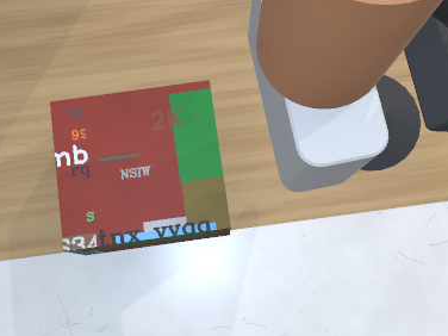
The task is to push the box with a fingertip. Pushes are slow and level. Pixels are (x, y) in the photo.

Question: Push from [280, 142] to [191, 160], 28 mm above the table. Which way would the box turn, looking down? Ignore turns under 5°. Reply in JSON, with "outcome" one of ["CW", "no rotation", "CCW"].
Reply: {"outcome": "no rotation"}
